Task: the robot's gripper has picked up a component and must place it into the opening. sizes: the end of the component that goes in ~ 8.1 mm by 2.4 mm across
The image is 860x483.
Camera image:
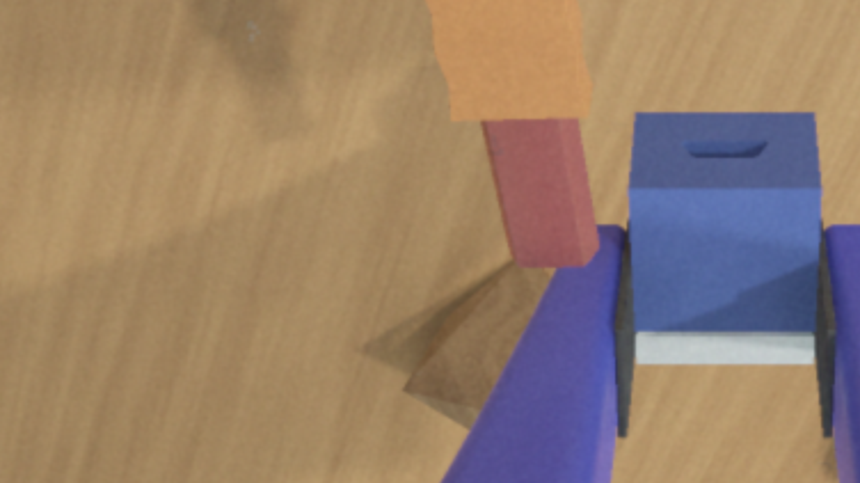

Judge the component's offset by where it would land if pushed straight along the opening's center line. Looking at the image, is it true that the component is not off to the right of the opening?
Yes

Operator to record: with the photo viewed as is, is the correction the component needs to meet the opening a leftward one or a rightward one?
Rightward

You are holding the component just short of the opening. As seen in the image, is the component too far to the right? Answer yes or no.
No

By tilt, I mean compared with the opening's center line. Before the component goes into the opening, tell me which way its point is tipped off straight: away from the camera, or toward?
Away

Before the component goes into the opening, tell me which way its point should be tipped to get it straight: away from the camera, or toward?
Toward

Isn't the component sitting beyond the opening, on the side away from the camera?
No

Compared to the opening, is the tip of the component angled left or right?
Right.

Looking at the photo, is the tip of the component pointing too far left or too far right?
It's pointing too far right.

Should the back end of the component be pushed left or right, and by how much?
Right, 4°
